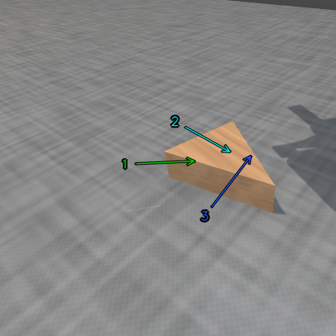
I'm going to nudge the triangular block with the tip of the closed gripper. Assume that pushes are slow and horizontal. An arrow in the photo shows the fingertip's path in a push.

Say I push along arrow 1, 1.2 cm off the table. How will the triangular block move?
It slides along with almost no turn.
